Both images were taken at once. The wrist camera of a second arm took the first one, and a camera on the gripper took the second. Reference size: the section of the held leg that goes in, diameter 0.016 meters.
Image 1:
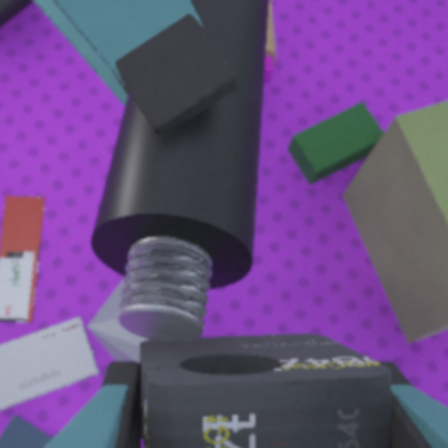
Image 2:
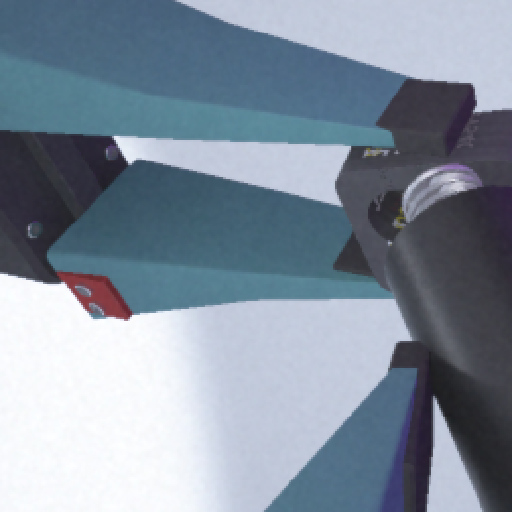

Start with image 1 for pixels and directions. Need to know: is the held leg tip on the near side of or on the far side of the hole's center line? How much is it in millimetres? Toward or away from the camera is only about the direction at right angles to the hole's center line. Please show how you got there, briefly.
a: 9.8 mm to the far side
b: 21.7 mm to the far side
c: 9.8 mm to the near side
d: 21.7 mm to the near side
Image 1: leading end at (160, 327), hole at (230, 363)
Image 2: leading end at (440, 193), hole at (407, 220)
Let g be the gap along the axis, d the offset away from image 1's camera, and s the offset to the right in image 1
s ≈ -11.8 mm
In image 1 it looks 6.4 mm out along the axis: 0.98 g + 0.2 d + 0.01 s = 6.4
In image 2 it looks 4.3 mm across the axis (right is positive): 0.92 d + 0.4 s = 4.3
Solving: g = 4.7 mm, d = 9.8 mm
=> a
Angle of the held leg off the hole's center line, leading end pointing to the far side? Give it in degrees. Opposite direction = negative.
-30
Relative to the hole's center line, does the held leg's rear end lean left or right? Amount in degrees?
right, 8°
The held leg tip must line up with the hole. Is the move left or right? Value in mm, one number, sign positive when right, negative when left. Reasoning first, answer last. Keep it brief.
Leading end at (160, 327), hole at (230, 363)
Gap along the axis ≈ 4.6 mm
Pushed straight in, it lands at (160, 353)
Its miss has a component of 69.7 px left
Scale that way ≈ 5.92 px/mm
Offset = 69.7 / 5.92 = 11.8 mm
=> +11.8
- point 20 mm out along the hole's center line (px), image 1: (228, 239)
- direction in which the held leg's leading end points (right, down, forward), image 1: [-0.13, 0.87, -0.47]
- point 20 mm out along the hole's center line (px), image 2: (383, 294)
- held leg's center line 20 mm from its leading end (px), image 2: (478, 273)
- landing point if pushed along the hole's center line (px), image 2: (445, 177)
